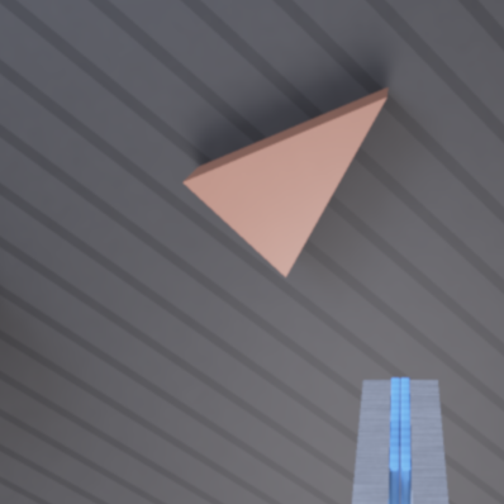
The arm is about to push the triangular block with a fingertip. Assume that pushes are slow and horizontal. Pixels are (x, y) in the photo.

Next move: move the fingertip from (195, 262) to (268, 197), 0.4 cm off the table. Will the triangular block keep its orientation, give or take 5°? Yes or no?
Yes
